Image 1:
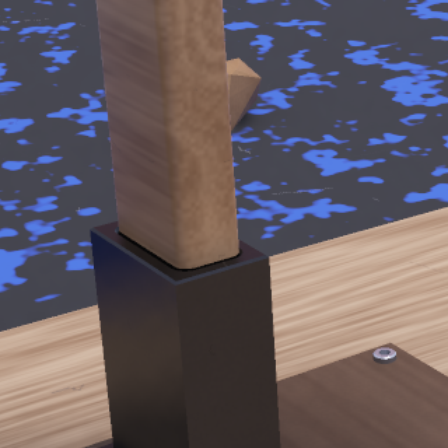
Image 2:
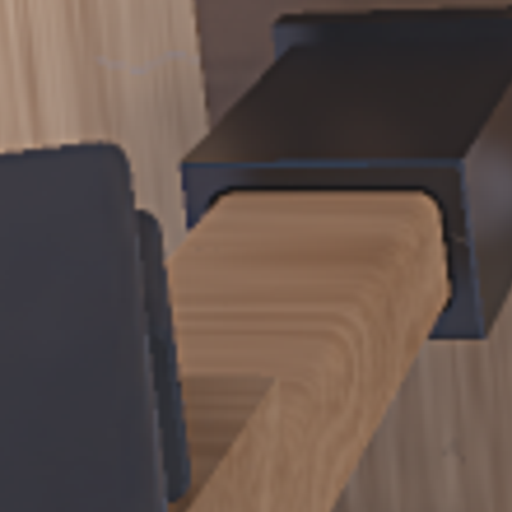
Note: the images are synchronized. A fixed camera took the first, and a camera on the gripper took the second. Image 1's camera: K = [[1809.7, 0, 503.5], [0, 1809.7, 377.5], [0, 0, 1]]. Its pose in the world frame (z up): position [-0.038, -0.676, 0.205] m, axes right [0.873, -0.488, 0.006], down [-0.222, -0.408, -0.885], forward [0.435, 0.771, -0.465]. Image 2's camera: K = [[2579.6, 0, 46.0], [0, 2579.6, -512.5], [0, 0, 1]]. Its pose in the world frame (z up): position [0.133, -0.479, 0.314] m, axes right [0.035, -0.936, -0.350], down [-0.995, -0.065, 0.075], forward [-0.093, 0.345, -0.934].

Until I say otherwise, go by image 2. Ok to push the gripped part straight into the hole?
Yes. It's lined up and straight, so push it straight in.
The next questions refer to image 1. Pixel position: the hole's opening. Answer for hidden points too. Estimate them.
(177, 241)
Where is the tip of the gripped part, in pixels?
(178, 240)
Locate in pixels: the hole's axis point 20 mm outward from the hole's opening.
(167, 117)
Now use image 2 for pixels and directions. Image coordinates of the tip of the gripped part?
(329, 252)
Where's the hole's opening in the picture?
(328, 251)
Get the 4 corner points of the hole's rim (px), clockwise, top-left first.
(207, 191), (437, 189), (452, 313), (222, 311)
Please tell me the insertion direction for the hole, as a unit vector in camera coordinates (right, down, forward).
[0.35, -0.07, 0.93]
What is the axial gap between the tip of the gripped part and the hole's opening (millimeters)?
0 mm
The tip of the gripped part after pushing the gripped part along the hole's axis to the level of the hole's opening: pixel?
(329, 251)
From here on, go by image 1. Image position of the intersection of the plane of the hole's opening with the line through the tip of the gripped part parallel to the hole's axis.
(178, 241)
